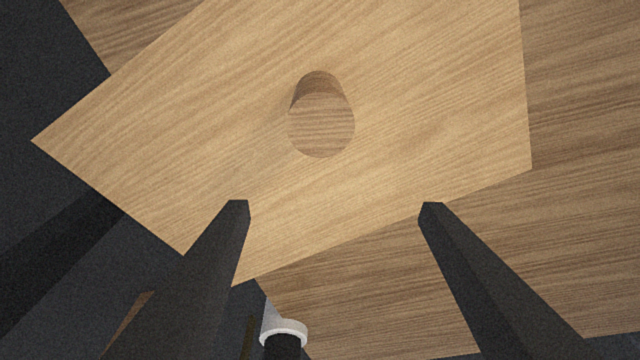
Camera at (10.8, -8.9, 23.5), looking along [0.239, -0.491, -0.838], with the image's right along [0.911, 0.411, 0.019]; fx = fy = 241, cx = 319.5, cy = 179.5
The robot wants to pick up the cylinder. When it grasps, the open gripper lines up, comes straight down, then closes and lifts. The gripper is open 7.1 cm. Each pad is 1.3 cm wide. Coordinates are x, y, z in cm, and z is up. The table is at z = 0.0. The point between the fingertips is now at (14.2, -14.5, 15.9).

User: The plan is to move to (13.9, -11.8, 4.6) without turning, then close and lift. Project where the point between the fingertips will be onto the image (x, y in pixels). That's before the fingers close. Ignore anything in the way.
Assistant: (336, 85)

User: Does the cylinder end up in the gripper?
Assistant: No
